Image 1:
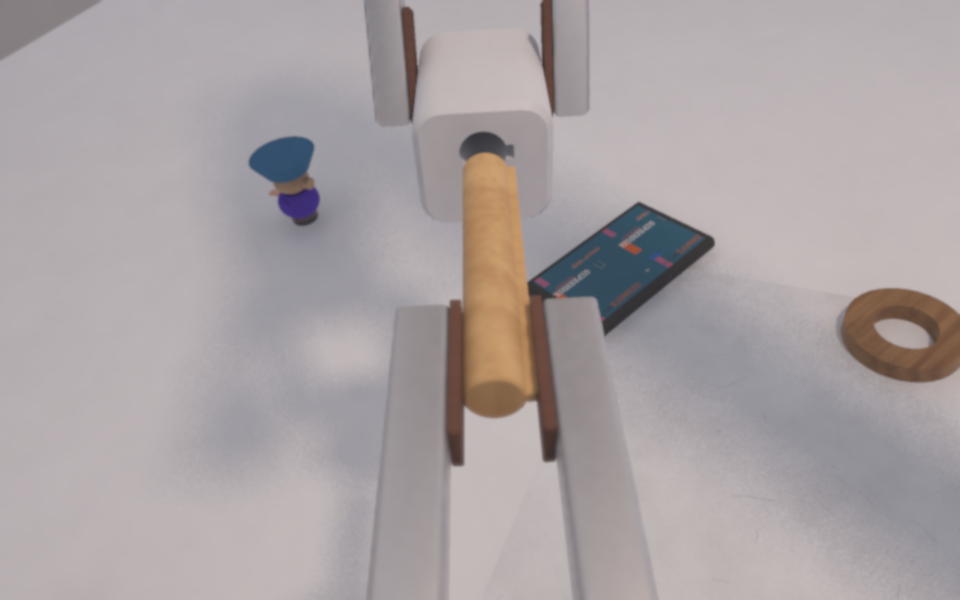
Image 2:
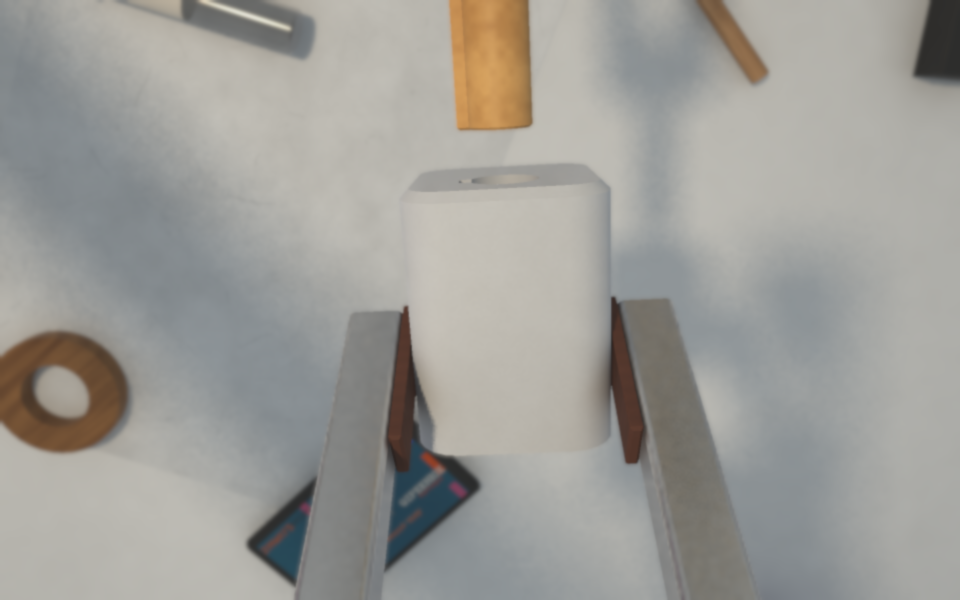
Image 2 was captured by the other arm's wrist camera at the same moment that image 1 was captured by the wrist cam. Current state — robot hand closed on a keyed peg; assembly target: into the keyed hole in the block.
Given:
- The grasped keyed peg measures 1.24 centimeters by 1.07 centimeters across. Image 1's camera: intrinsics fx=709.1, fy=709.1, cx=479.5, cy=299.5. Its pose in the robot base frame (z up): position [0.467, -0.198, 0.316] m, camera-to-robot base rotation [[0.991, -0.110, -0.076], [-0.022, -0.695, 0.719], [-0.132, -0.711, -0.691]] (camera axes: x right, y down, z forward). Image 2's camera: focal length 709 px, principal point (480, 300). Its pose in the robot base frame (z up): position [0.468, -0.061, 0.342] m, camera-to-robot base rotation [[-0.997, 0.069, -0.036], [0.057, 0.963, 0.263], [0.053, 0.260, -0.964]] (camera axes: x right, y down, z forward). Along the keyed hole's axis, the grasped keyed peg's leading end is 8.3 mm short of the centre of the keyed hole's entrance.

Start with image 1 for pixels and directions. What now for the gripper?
It's lined up and straight, so push it straight in.
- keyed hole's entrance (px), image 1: (483, 153)
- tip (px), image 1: (485, 171)
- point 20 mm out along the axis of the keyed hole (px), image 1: (485, 200)
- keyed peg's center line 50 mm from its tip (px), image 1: (491, 321)
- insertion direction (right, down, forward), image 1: [-0.02, -0.68, 0.74]
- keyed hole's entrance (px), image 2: (504, 179)
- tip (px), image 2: (500, 128)
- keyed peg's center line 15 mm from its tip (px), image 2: (495, 30)
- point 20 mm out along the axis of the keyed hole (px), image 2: (498, 52)
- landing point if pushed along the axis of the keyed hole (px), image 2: (502, 179)
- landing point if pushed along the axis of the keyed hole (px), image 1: (484, 153)
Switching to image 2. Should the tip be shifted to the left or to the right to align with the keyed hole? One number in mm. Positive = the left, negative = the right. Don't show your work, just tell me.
0
